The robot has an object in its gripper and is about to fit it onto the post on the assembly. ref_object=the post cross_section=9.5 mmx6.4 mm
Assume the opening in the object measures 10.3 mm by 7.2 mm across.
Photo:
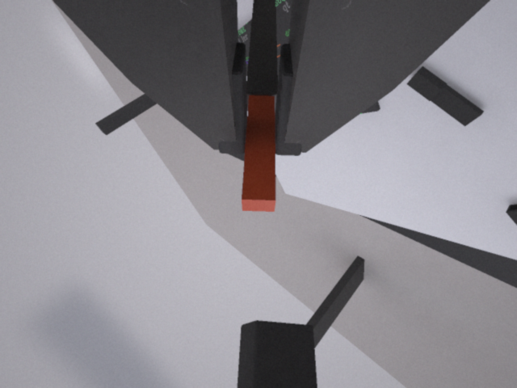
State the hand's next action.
Twist the object 20° counterclockwise, as seen from its rear end. Move the object 4.7 mm left and 2.5 mm closer to the camera. Then guide it straight on.
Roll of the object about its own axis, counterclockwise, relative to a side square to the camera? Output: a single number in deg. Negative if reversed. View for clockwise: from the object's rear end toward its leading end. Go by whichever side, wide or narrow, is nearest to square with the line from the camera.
-24
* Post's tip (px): (258, 205)
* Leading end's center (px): (275, 324)
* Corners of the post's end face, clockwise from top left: (241, 199), (275, 200), (274, 211), (242, 210)
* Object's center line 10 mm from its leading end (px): (275, 378)
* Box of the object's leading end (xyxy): [240, 319, 314, 328]
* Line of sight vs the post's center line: 60°
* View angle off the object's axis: 84°
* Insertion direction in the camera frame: [0.03, -0.84, 0.54]
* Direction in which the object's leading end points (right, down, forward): [0.04, -0.84, 0.54]
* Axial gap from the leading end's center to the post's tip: 30.1 mm
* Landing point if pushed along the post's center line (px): (274, 210)
